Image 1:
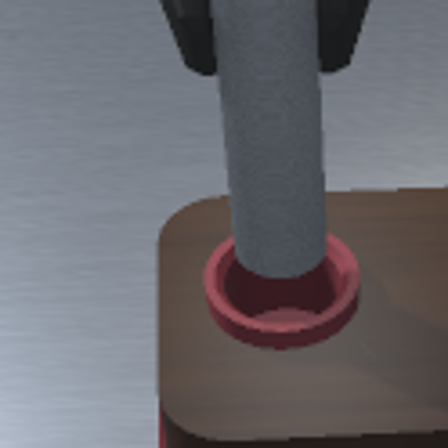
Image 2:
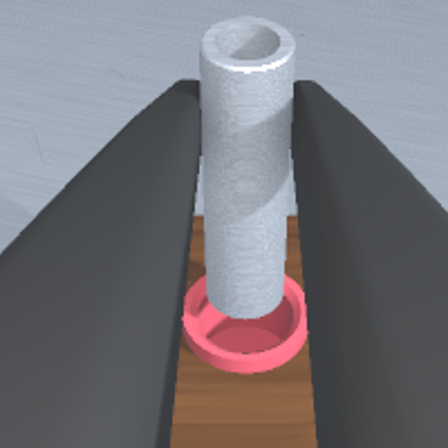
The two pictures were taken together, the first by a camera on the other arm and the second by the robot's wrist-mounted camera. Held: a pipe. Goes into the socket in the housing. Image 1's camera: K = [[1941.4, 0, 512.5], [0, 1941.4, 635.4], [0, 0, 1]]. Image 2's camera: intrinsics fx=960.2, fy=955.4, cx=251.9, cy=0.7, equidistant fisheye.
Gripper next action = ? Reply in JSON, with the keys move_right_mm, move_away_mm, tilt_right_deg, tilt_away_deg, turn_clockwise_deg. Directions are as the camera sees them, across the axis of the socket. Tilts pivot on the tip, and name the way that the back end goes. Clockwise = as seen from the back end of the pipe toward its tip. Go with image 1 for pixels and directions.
{"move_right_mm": -0.2, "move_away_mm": -0.1, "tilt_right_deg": 0, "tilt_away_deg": 0, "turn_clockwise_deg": 0}
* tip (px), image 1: (280, 245)
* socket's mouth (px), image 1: (282, 275)
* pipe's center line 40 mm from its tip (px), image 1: (265, 25)
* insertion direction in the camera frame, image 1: [-0.04, 0.58, 0.81]
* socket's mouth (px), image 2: (245, 310)
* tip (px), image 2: (244, 289)
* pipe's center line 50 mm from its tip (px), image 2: (247, 70)
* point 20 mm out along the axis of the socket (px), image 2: (246, 237)
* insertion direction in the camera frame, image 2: [-0.01, 0.85, 0.53]
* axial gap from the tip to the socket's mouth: 6 mm
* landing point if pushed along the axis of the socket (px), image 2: (244, 310)
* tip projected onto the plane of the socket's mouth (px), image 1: (283, 275)
